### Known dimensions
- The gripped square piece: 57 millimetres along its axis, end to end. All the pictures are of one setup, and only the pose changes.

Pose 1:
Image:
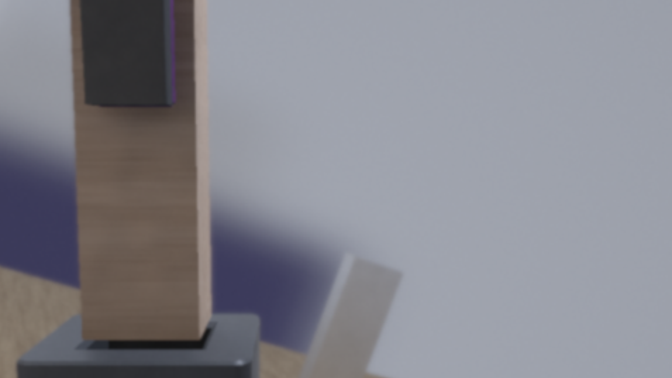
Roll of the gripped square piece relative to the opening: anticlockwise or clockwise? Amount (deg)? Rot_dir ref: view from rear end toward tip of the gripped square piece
0 degrees

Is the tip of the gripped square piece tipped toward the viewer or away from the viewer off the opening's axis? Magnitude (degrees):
0 degrees

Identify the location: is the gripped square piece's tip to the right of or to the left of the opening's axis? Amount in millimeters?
0.0 mm

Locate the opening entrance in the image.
[151, 334]

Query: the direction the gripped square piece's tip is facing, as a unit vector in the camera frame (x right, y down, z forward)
[0.00, 0.99, 0.14]

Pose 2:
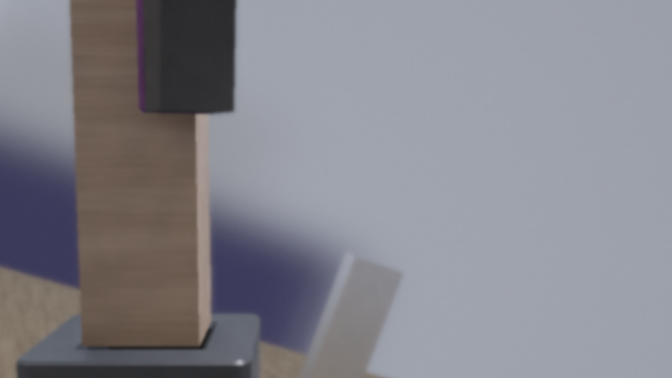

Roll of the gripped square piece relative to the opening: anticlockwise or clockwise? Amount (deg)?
0 degrees

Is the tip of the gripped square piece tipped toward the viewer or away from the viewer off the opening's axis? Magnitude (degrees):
0 degrees

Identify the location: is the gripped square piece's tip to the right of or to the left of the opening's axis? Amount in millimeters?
0.0 mm

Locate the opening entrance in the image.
[151, 334]

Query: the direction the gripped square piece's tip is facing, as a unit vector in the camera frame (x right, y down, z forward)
[0.00, 0.99, 0.14]

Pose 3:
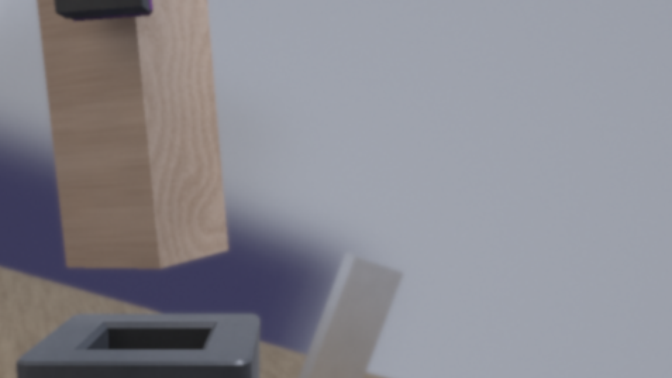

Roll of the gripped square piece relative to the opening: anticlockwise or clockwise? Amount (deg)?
29 degrees clockwise

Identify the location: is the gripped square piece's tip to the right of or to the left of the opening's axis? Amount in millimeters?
0.1 mm right

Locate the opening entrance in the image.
[151, 334]

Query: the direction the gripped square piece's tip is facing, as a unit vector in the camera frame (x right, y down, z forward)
[0.07, 0.99, 0.14]

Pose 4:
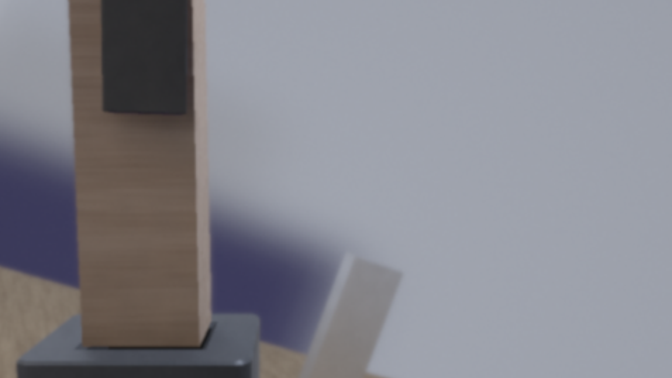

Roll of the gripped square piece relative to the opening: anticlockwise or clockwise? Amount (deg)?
0 degrees

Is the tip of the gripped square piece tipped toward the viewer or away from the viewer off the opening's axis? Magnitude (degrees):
0 degrees

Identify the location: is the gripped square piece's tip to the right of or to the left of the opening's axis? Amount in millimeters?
0.0 mm

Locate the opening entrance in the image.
[151, 334]

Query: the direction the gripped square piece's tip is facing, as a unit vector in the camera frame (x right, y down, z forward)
[0.00, 0.99, 0.14]
